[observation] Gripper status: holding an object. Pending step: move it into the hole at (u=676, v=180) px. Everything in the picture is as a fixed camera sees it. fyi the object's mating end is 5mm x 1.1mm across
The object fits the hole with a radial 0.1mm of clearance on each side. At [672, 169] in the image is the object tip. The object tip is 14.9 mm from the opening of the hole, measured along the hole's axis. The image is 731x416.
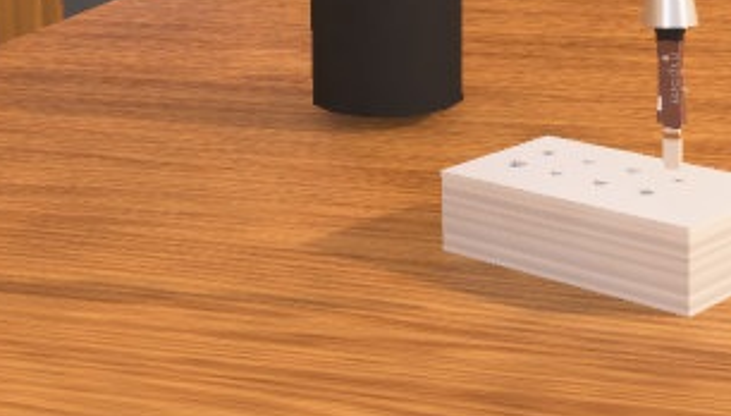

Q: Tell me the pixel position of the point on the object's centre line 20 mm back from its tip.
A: [671, 92]
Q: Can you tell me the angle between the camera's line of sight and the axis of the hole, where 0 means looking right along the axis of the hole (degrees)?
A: 73.7
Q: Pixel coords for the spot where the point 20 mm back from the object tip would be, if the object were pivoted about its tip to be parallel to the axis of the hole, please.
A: [672, 94]
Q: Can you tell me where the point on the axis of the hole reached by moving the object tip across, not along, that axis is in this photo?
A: [676, 129]
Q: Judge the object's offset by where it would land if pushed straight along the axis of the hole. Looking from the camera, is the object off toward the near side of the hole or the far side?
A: Near side
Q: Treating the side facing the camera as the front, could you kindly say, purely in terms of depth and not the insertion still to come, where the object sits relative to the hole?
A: In front of it
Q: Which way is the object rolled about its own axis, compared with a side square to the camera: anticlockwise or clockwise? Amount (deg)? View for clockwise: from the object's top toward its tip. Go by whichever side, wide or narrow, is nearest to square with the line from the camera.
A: Unclear from this view: probably between 46.0 degrees clockwise and 11.0 degrees anticlockwise. A closer look or another angle would help.
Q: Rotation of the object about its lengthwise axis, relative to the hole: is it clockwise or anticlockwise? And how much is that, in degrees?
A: Can't tell exactly from this view: somewhere between 50.0 degrees clockwise and 7.0 degrees anticlockwise. A closer look or another angle would help.
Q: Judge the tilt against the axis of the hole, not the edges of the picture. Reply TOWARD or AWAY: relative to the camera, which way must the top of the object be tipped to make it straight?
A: TOWARD
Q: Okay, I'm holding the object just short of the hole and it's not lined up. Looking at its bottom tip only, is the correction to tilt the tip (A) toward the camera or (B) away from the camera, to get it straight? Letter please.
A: B
